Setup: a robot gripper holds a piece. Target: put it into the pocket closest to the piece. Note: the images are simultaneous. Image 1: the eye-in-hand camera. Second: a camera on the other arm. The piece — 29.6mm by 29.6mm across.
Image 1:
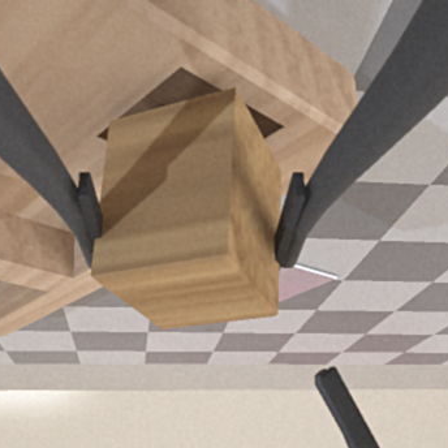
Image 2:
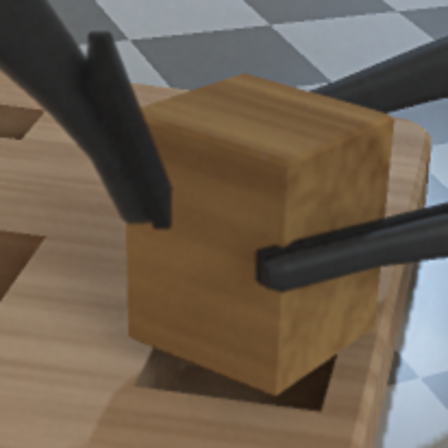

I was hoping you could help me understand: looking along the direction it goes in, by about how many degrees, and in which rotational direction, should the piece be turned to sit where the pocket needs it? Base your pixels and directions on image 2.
24° counterclockwise
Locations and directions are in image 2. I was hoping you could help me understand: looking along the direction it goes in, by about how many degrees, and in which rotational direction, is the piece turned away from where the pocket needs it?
24° clockwise
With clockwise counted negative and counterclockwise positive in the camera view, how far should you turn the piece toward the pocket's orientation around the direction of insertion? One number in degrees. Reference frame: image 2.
+24°
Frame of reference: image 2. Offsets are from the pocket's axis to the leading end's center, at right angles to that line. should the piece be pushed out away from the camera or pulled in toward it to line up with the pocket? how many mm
pushed out away from the camera, 1.9 mm
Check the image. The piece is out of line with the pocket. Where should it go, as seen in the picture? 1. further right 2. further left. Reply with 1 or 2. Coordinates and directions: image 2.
2
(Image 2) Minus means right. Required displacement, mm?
1.1 mm
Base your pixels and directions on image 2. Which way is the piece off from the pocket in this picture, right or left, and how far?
Right, 1.1 mm
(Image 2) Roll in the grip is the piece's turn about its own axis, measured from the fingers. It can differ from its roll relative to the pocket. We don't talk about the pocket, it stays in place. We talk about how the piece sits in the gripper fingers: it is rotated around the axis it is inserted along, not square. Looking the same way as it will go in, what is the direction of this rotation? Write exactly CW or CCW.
CCW
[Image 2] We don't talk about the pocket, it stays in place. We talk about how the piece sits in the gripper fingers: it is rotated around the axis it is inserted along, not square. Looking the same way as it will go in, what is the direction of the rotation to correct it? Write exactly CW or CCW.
CW
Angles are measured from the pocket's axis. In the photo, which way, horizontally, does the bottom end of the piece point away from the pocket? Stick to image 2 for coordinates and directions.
Left
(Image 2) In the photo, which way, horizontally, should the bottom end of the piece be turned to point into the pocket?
Right
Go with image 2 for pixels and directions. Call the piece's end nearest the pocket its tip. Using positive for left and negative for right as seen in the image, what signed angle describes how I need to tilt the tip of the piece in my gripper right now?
-2°
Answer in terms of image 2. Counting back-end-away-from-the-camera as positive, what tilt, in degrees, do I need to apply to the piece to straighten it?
-6 degrees
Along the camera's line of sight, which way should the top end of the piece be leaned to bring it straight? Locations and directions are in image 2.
Toward the camera
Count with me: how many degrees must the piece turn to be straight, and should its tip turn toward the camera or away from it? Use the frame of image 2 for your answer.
6 degrees, away from the camera.
